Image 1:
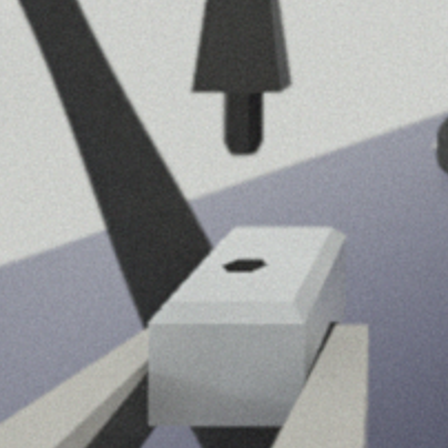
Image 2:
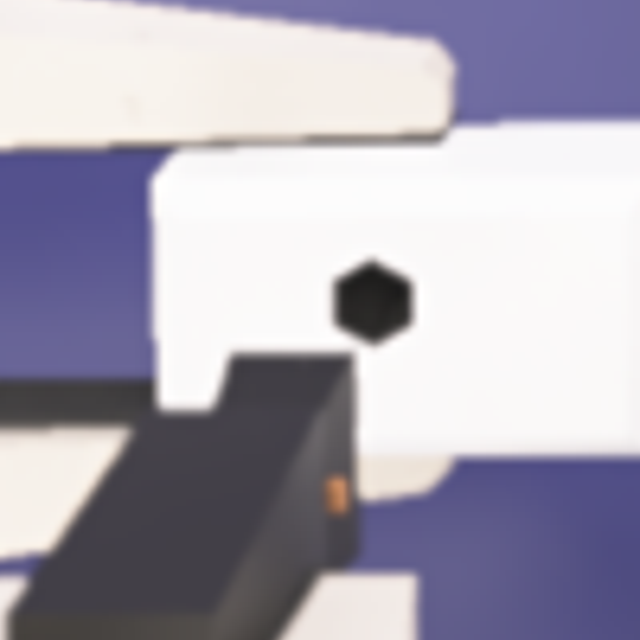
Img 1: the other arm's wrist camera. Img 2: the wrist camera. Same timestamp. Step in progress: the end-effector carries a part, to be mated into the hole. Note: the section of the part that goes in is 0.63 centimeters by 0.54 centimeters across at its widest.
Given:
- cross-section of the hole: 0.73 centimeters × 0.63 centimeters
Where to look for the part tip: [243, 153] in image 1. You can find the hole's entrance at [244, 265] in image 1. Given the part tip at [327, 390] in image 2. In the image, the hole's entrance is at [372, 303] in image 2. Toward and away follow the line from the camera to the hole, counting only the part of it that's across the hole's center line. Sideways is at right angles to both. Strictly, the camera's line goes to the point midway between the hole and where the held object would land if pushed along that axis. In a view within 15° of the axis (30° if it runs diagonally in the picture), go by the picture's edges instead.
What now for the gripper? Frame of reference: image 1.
It's lined up and straight, so push it straight in.
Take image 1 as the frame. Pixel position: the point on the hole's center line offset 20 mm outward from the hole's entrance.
[244, 135]
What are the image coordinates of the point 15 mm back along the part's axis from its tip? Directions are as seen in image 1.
[243, 56]
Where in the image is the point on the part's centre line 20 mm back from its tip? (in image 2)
[259, 521]
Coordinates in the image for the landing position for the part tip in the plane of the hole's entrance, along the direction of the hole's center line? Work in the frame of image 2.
[372, 300]
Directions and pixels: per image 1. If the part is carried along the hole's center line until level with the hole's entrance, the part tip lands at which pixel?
[243, 265]
